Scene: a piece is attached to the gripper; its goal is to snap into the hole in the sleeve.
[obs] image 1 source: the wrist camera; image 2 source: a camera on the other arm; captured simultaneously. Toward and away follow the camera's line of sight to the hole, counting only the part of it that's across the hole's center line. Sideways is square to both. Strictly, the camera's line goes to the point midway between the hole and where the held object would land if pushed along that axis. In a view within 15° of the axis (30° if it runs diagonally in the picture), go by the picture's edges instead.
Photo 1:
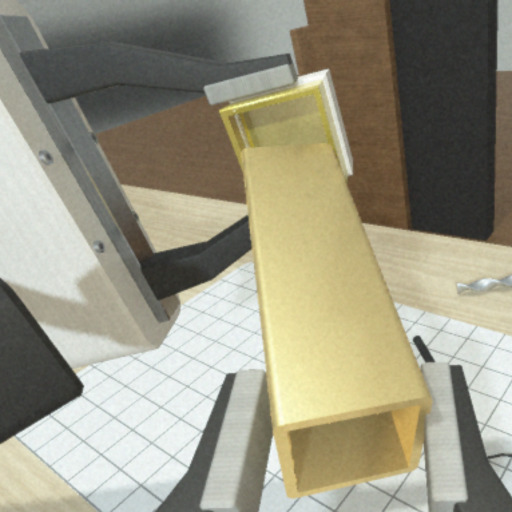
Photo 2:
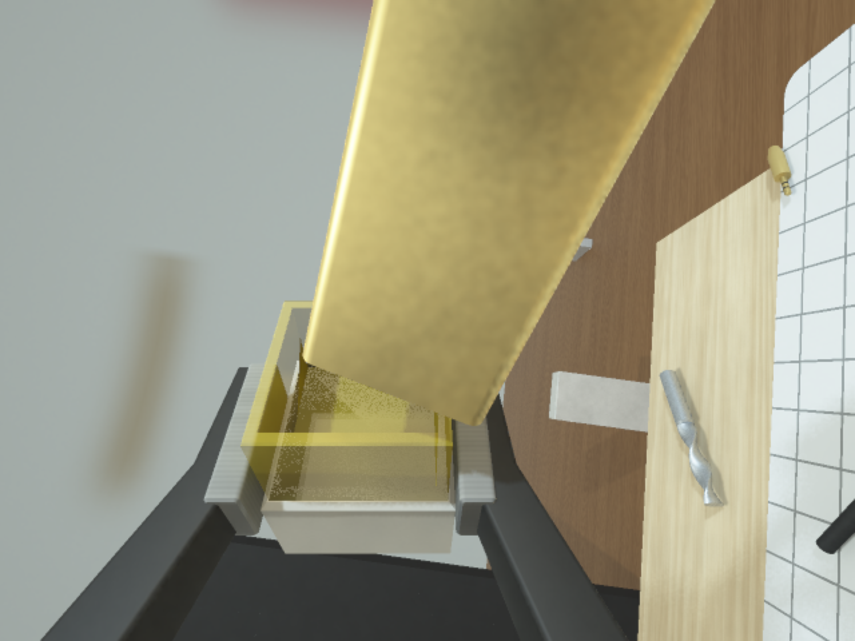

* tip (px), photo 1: (291, 186)
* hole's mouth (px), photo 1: (285, 150)
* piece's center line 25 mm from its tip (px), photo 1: (300, 226)
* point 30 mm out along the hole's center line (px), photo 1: (272, 172)
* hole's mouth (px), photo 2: (356, 362)
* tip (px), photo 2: (411, 339)
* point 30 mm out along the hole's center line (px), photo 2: (336, 230)
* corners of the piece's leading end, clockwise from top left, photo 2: (360, 272), (496, 324), (481, 430), (297, 359)
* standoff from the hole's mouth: 7 mm
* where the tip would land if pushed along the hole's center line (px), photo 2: (412, 365)
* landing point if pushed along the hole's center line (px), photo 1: (293, 180)
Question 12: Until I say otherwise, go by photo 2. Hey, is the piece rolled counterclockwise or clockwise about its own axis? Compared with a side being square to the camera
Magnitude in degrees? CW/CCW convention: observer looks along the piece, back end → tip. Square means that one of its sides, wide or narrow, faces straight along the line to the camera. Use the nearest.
1 degree clockwise
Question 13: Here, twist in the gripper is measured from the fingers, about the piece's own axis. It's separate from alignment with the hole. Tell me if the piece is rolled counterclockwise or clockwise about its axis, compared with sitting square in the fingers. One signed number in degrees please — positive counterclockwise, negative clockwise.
-6
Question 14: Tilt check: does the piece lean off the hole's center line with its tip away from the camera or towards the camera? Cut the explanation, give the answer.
towards
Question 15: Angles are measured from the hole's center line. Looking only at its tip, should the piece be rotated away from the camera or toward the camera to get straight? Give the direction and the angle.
Away from the camera, 7°
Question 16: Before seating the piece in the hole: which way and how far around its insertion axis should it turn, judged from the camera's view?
counterclockwise 14°
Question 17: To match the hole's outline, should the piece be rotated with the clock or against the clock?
against
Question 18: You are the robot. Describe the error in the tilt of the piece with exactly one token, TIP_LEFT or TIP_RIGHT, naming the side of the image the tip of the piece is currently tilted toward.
TIP_LEFT
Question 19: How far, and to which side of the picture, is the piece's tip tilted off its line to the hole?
18° to the left
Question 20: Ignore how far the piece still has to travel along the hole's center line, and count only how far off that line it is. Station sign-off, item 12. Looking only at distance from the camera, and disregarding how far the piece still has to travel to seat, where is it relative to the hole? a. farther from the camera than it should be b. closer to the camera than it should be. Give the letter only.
b
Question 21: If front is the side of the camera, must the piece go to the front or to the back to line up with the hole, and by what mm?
To the back, 2 mm.
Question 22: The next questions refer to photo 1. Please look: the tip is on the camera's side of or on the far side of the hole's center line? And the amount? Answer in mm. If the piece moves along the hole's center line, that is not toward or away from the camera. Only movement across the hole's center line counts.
8 mm to the far side
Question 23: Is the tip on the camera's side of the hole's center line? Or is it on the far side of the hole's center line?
far side
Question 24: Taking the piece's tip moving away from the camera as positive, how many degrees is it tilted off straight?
-6°
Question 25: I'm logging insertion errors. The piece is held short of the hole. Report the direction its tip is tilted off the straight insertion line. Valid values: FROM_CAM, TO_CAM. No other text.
TO_CAM
